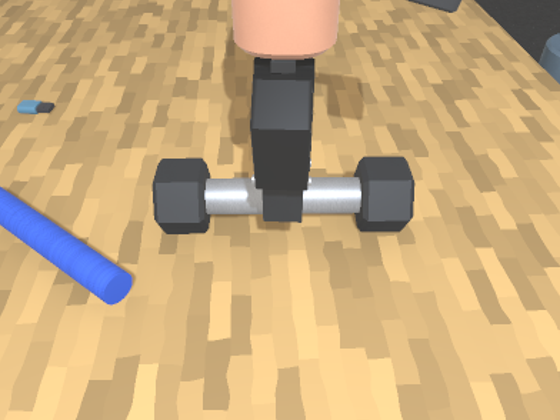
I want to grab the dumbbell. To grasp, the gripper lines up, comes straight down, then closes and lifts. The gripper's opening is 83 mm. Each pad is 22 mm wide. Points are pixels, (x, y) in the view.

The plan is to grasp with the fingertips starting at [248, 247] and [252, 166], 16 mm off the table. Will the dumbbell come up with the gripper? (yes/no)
yes
